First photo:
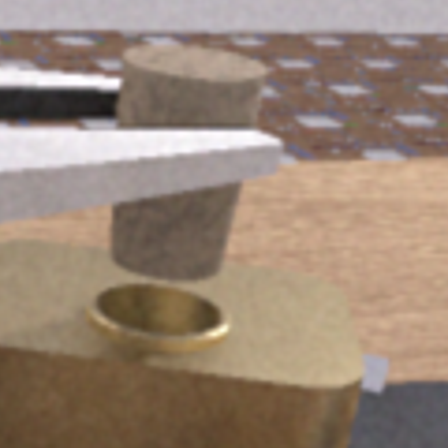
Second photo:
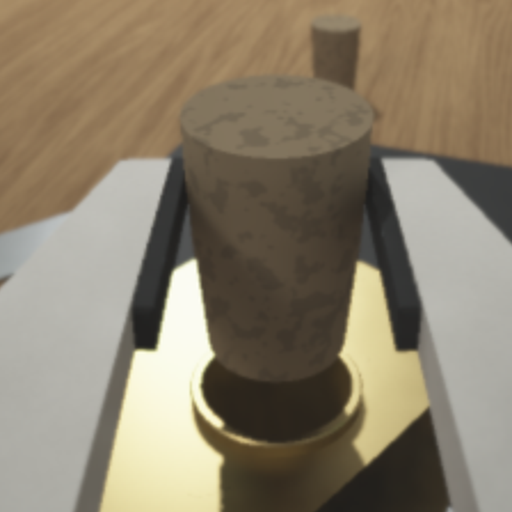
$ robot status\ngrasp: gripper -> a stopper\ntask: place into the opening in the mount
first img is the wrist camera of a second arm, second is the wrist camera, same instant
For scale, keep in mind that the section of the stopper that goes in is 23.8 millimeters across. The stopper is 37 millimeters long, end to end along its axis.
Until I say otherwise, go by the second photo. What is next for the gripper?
It's lined up and straight, so push it straight in.
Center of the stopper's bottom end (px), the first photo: [165, 260]
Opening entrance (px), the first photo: [158, 308]
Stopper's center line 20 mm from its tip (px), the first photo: [180, 156]
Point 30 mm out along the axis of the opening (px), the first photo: [180, 156]
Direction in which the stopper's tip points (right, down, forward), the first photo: [-0.08, 0.90, 0.44]
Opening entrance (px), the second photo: [276, 382]
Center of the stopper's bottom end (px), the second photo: [276, 335]
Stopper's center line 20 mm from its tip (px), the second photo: [276, 224]
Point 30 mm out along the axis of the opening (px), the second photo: [276, 223]
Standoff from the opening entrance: 10 mm
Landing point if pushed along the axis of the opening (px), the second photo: [276, 382]
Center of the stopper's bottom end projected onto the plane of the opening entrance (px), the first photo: [158, 308]
